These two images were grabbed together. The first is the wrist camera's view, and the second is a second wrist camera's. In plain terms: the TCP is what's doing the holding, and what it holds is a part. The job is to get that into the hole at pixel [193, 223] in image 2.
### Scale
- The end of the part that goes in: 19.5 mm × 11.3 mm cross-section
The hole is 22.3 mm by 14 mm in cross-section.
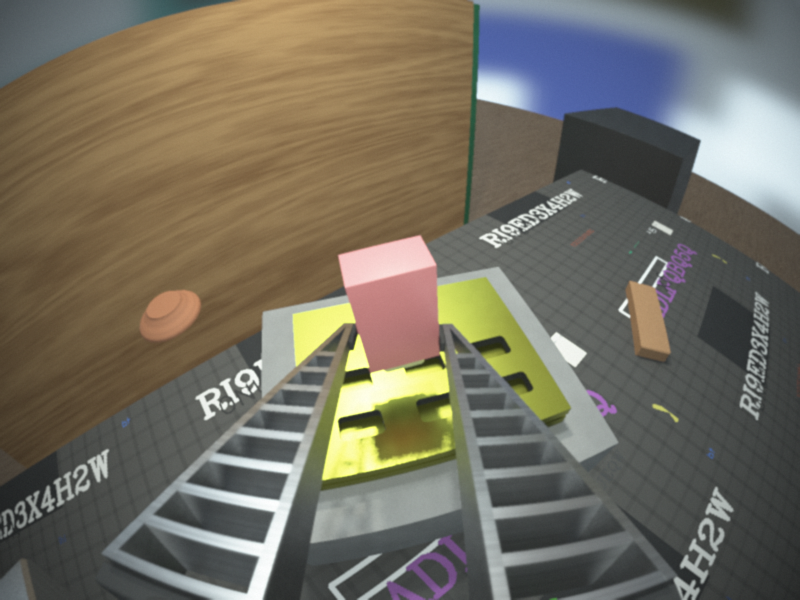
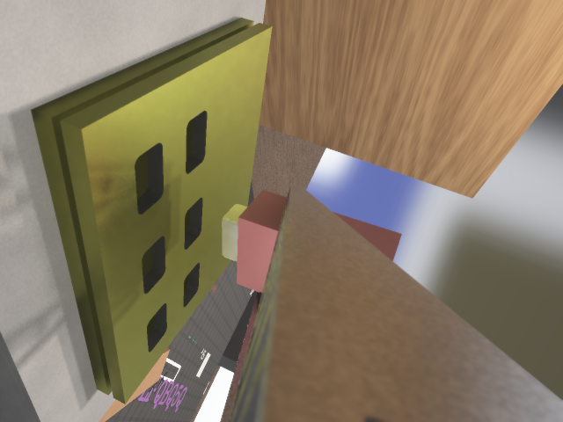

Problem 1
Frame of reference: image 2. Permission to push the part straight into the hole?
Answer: Not yet. Tilt the part's back end 2.4° toward the bottom of the picture and 4.5° further from the camera, pivoting on its tip. Shift the part 3.1 mm toward the bottom of the picture and 16.7 mm further from the camera. Then push it straight in.

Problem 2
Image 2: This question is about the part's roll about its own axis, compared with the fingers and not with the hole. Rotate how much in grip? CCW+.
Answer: -15.7°
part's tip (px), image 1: (402, 359)
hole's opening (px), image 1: (423, 364)
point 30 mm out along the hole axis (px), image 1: (424, 326)
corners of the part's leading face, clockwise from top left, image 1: (380, 355), (417, 345), (424, 362), (385, 373)
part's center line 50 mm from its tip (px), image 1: (388, 281)
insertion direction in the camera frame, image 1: [0.03, 0.74, 0.67]
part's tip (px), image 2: (229, 229)
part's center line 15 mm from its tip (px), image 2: (264, 242)
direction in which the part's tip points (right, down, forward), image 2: [-0.91, -0.30, 0.28]
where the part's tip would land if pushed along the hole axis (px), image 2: (181, 210)
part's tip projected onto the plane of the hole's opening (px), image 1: (403, 383)

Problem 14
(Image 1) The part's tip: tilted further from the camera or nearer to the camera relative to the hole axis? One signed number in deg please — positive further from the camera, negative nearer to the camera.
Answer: 2.7

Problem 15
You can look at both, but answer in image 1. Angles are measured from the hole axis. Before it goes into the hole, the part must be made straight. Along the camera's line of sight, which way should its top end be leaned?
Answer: Away from the camera

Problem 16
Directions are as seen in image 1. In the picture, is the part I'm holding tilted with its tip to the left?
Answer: No
